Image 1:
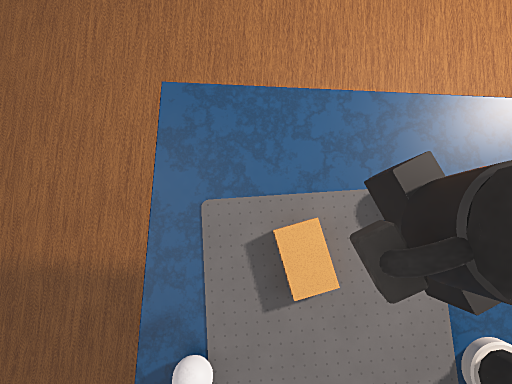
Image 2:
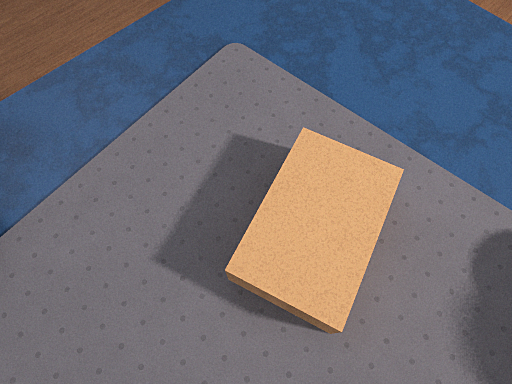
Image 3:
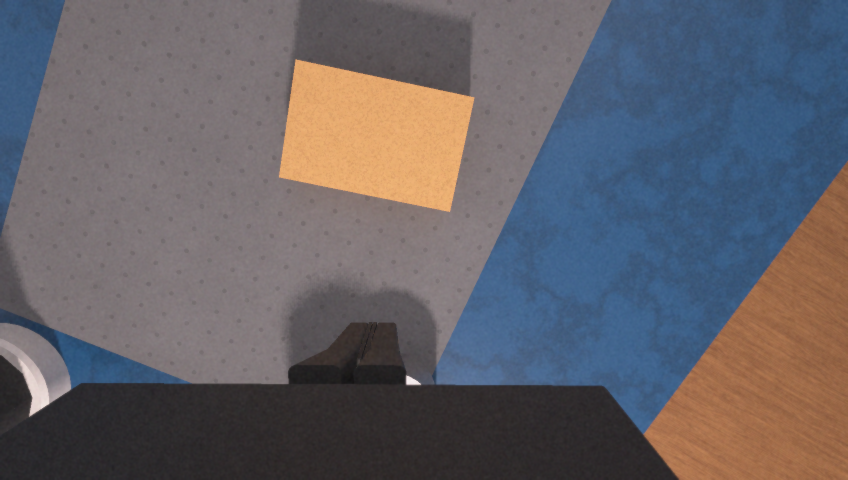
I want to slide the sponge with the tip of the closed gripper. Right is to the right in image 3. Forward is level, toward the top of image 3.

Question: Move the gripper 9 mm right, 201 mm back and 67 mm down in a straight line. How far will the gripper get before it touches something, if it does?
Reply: All the way
